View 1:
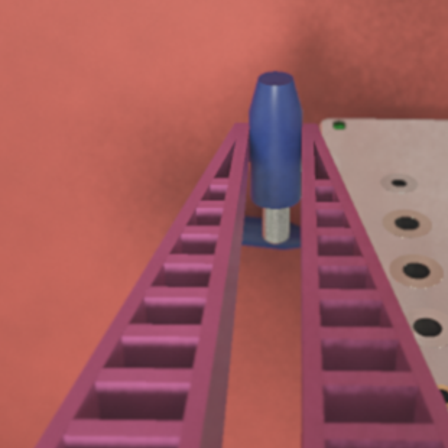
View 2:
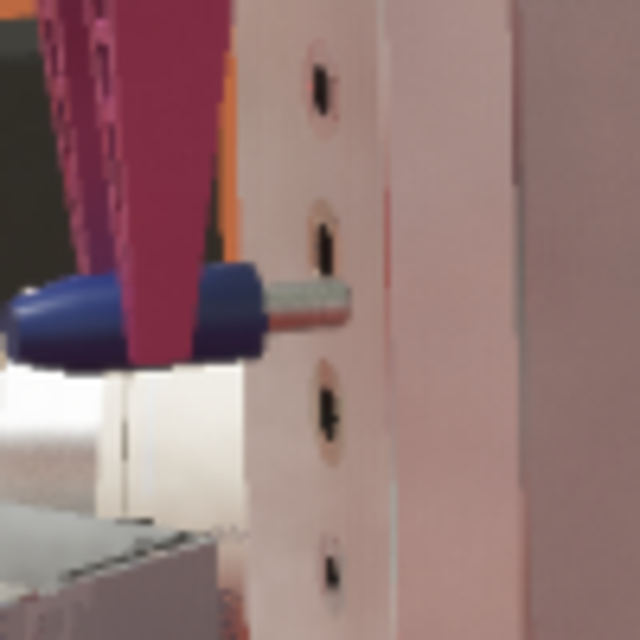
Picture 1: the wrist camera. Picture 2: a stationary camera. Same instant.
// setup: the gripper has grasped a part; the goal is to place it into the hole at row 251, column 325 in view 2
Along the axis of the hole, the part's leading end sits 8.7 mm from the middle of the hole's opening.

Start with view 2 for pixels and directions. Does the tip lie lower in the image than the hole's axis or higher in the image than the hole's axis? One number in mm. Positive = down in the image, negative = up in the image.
6

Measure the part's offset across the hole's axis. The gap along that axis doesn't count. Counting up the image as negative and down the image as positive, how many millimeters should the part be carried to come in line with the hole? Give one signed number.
-6 mm

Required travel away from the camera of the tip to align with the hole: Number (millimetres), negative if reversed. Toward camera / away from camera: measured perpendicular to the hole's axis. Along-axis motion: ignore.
31

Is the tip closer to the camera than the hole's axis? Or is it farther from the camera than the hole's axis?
closer
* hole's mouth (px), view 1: (416, 270)
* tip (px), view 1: (275, 238)
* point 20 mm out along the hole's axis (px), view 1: (424, 194)
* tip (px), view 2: (347, 302)
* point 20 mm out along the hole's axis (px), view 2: (157, 267)
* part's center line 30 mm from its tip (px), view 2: (81, 327)
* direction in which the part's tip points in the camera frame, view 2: [0.94, -0.03, 0.35]
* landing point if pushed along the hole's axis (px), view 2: (423, 295)
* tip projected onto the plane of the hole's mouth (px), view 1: (275, 270)

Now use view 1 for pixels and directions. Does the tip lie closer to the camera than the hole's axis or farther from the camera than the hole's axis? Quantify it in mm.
closer, 3 mm

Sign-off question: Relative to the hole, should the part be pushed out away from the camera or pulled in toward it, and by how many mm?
Out away from the camera, 3 mm
